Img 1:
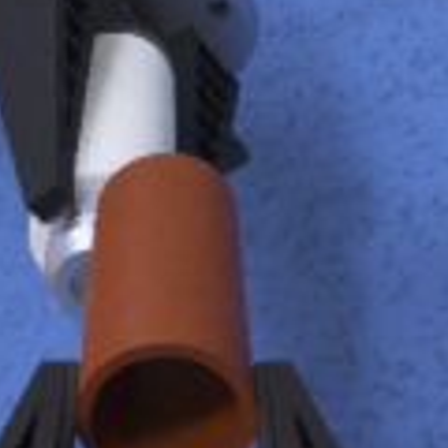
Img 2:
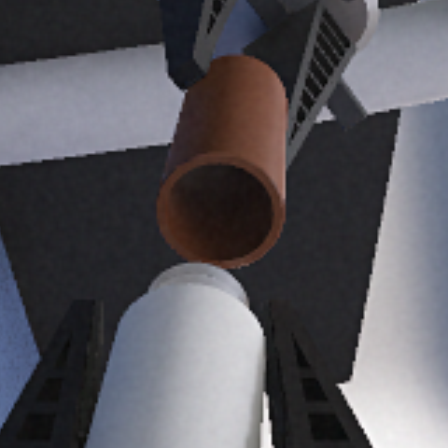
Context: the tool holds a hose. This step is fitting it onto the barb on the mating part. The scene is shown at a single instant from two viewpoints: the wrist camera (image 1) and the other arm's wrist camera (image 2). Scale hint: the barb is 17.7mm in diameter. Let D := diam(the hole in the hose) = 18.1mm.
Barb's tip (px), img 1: (97, 286)
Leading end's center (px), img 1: (166, 217)
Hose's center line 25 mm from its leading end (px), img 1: (166, 298)
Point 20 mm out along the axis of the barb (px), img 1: (91, 354)
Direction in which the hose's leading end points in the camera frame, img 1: [-0.02, -0.54, 0.84]
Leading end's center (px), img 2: (219, 213)
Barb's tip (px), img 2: (198, 297)
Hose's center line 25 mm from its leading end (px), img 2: (227, 155)
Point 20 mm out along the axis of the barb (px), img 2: (207, 244)
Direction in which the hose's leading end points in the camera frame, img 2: [-0.09, 0.53, -0.84]
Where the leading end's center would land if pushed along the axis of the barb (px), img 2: (219, 214)
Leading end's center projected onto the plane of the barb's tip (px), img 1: (166, 215)
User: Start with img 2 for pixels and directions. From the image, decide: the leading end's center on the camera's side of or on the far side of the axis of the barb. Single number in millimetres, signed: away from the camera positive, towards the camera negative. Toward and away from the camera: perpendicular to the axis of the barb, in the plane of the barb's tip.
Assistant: -16.2
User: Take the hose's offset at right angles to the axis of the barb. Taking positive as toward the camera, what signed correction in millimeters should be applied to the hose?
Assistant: -16.2 mm
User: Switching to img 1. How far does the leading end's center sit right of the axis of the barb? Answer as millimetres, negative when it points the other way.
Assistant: 10.0
